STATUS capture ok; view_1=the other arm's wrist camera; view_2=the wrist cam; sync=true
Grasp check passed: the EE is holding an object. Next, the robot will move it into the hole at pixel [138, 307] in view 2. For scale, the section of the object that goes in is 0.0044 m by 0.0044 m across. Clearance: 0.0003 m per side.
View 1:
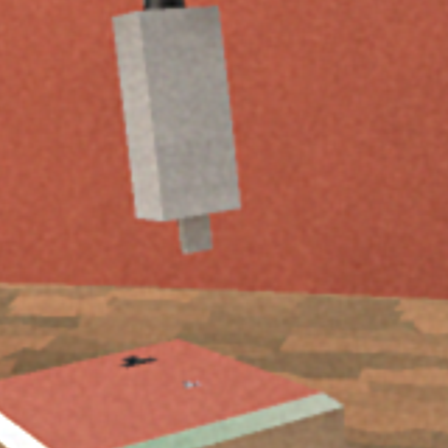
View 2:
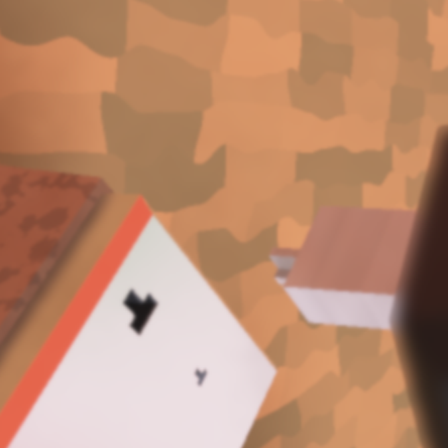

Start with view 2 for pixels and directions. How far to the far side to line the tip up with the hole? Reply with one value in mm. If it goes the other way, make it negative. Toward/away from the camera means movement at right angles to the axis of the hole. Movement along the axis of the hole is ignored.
-7.7

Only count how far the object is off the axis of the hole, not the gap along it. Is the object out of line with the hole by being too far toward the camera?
No

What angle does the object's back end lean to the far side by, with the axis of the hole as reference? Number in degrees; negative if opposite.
0
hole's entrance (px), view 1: x=134, y=360
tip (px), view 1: x=192, y=250
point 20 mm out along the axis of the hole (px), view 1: x=119, y=229
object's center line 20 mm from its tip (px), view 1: x=178, y=117
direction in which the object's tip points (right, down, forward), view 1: [0.13, 0.95, 0.28]
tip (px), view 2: x=277, y=261
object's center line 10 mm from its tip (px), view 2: x=343, y=265
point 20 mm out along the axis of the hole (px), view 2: x=269, y=319
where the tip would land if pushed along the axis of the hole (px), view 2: x=182, y=254
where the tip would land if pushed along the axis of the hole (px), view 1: x=201, y=348
